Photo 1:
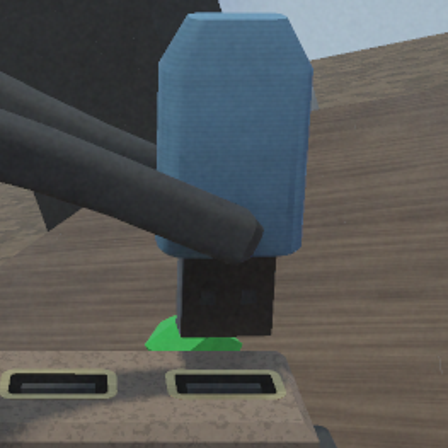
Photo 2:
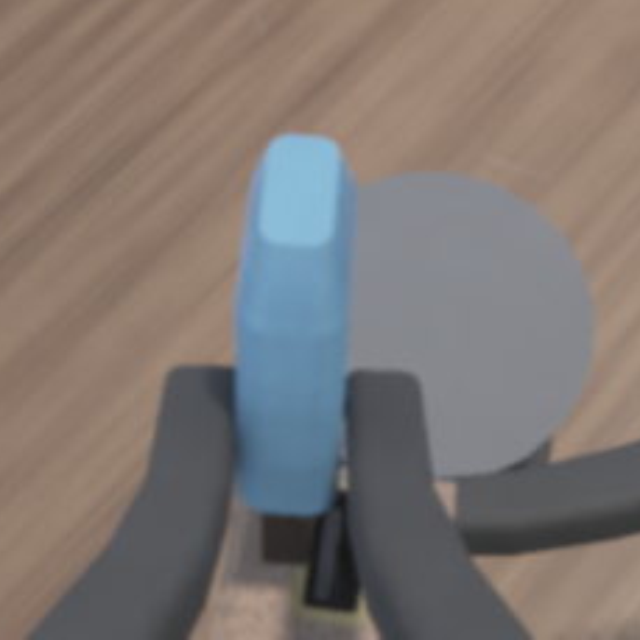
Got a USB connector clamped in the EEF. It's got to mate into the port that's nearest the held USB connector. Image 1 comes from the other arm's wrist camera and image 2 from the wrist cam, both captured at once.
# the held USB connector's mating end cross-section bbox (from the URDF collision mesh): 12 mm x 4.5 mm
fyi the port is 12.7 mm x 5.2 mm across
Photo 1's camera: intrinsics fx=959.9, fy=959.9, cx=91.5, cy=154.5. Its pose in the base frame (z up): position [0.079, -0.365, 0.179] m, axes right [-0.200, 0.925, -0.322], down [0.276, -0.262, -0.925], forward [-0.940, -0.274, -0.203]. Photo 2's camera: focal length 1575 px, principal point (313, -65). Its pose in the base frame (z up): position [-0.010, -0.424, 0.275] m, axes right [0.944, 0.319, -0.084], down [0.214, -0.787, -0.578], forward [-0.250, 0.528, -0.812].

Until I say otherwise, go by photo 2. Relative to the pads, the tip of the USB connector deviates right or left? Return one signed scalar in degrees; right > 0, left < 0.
0
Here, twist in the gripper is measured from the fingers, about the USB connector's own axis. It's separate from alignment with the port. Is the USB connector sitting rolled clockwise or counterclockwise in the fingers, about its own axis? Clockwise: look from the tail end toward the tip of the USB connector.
Clockwise
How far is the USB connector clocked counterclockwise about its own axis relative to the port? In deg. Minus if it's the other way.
4
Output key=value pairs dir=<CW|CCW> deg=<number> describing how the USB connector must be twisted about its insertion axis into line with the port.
dir=CW deg=4
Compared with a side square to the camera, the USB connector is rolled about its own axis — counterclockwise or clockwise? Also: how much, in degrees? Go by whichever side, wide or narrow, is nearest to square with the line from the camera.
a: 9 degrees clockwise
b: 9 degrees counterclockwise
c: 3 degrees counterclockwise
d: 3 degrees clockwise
d
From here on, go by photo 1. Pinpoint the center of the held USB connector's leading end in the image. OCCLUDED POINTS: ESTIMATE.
(223, 330)
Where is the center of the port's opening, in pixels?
(224, 384)
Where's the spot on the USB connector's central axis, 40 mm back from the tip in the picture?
(236, 27)
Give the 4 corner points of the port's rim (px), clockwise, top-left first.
(173, 373), (270, 374), (277, 394), (177, 394)
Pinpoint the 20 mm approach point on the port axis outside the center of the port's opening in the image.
(231, 238)
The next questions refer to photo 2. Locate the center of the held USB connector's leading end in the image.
(290, 507)
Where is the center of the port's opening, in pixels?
(337, 548)
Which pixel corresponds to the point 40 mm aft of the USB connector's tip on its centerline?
(299, 200)
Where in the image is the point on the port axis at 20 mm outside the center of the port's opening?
(345, 415)
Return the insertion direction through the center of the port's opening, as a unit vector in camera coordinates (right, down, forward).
[-0.03, 0.81, 0.59]
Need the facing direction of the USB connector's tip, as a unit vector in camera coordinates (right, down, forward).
[-0.03, 0.81, 0.59]
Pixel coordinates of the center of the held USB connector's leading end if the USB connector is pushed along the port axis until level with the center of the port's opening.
(289, 540)
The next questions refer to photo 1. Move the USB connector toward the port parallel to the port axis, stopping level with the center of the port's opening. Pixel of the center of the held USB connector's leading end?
(221, 366)
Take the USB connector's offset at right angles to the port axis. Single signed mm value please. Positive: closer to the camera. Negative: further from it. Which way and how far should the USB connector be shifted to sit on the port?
4.6
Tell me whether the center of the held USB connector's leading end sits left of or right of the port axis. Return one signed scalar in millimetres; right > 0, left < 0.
-0.5
